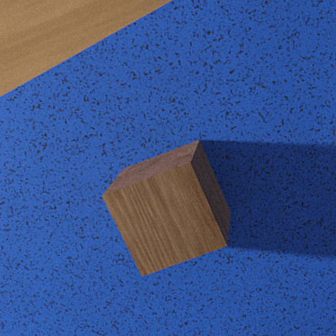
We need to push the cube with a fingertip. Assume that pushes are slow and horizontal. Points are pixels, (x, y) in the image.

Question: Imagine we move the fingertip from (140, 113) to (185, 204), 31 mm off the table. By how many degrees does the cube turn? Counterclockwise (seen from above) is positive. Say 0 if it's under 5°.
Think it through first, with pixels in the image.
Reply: In the image, it goes mostly down.
The center of mass is at (172, 205).
The push's line passes right of the center of mass.
Pushing down, right of the center of mass, turns it clockwise.
Answer: -25
